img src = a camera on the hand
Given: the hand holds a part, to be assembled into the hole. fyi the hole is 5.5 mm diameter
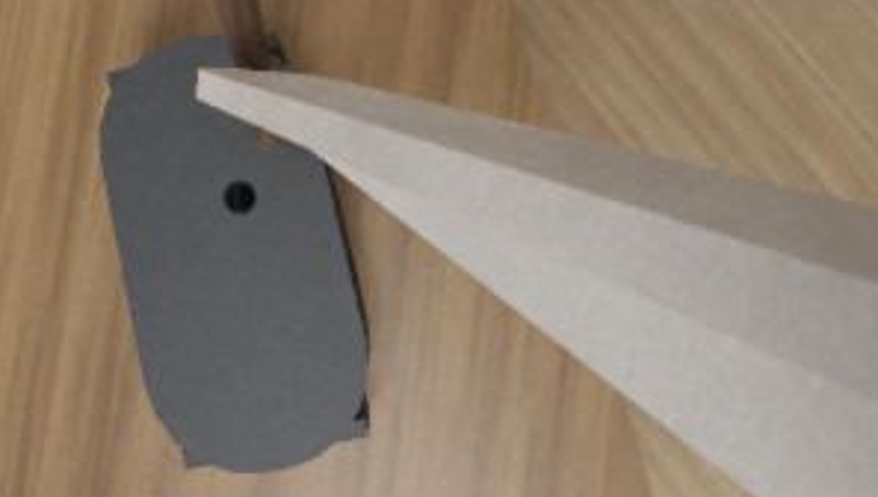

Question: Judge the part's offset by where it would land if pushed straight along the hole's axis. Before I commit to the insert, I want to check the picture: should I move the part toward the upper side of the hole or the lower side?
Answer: Move it toward the lower side in the picture.
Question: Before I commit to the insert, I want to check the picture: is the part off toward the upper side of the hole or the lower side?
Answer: It's off toward the upper side in the picture.
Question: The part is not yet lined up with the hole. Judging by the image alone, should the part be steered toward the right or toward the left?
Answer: Toward the left
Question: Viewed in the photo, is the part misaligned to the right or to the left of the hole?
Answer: Right
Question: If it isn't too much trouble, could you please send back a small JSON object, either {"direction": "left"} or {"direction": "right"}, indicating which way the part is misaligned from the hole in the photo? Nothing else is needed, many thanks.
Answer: {"direction": "right"}
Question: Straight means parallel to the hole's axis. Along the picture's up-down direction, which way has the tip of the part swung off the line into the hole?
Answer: Downward
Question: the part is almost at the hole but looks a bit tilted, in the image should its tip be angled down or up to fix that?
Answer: its tip should be angled up.
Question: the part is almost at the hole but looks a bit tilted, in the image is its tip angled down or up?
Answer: its tip is angled down.
